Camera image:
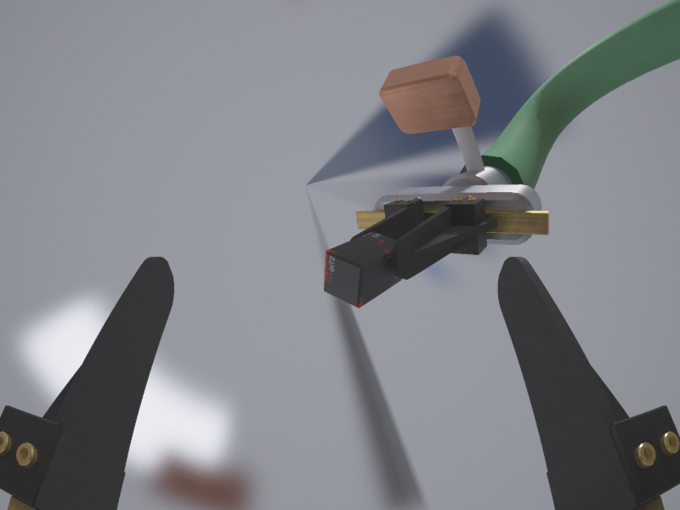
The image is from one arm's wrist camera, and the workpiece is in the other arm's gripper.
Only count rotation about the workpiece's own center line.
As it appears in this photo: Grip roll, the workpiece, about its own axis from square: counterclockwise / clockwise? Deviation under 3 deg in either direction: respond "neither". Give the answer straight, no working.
clockwise
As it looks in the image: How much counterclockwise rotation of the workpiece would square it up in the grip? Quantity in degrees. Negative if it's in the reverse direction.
+15.3
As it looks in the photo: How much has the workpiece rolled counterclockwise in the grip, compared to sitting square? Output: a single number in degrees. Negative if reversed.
-15.3
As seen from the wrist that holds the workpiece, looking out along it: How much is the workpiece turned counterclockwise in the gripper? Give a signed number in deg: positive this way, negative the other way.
+15.3
